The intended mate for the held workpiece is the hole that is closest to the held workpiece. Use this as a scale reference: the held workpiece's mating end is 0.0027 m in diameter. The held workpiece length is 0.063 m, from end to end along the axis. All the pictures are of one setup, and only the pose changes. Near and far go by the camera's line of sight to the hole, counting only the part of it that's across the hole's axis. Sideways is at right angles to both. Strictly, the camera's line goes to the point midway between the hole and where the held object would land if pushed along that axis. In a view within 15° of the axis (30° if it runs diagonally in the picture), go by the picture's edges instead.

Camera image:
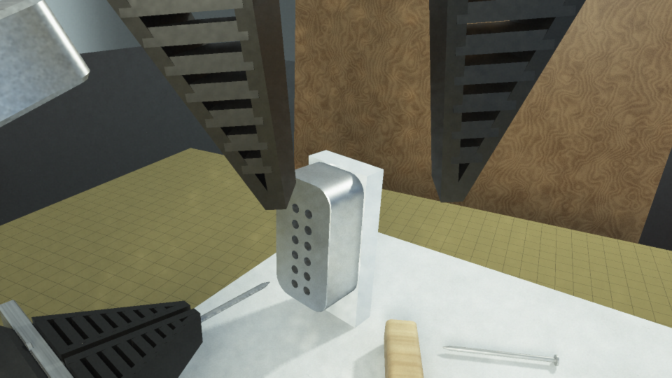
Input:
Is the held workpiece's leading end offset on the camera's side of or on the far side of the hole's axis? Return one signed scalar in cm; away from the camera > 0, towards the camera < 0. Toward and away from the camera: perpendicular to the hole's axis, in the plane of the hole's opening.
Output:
0.0
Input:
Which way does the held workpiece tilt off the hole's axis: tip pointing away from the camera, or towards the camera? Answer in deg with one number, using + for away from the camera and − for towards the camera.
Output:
0.0
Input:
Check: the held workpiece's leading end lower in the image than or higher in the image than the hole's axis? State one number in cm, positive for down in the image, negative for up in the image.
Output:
0.0
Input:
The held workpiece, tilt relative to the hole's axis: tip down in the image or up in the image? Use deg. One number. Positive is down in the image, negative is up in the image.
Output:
0.0
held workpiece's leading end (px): (269, 281)
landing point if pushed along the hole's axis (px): (307, 261)
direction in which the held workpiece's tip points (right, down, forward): [0.66, -0.27, 0.70]

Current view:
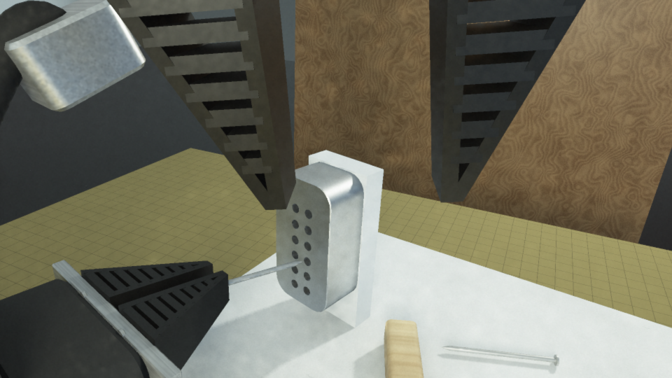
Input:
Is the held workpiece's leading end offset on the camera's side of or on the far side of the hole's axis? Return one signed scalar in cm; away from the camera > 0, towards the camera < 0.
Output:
0.0
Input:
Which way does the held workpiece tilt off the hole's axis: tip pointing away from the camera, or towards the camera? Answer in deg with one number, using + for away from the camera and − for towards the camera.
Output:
-18.0
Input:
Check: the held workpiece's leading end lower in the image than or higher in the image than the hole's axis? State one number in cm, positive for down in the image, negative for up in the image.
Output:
-0.1
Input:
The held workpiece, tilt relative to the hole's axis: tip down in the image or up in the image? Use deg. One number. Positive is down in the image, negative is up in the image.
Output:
11.5
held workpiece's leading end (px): (302, 261)
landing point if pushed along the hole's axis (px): (306, 259)
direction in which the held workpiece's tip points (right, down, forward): [0.89, -0.20, 0.42]
